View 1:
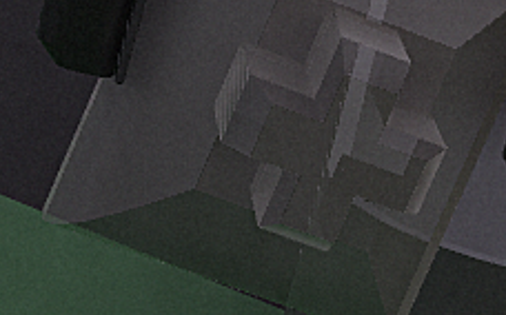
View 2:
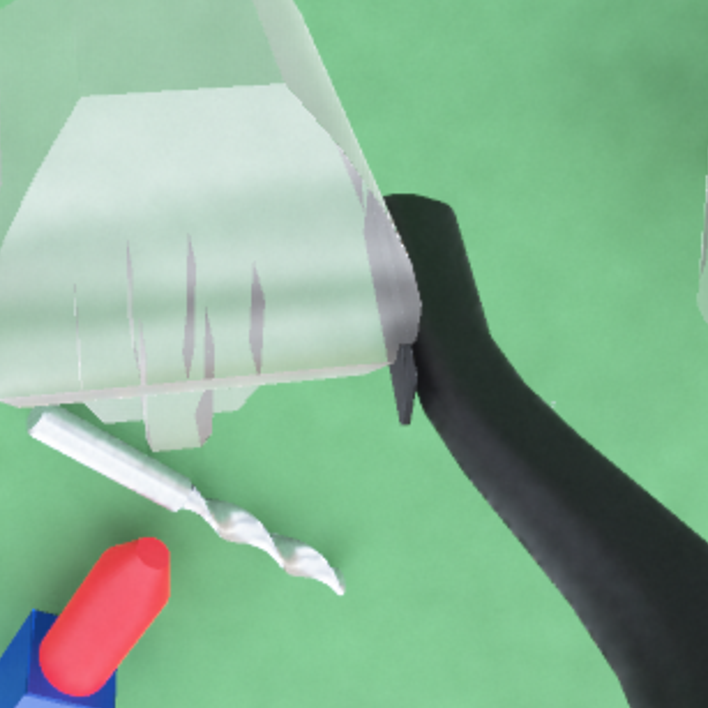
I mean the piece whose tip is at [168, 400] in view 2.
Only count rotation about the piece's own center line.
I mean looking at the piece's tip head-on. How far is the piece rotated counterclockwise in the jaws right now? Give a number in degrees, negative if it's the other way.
-8
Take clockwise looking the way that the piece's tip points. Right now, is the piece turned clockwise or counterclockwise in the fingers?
counterclockwise
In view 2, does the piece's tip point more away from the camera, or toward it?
away
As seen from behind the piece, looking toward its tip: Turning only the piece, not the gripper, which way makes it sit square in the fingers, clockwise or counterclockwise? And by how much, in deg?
clockwise, 8°
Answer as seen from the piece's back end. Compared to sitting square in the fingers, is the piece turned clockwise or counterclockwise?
counterclockwise
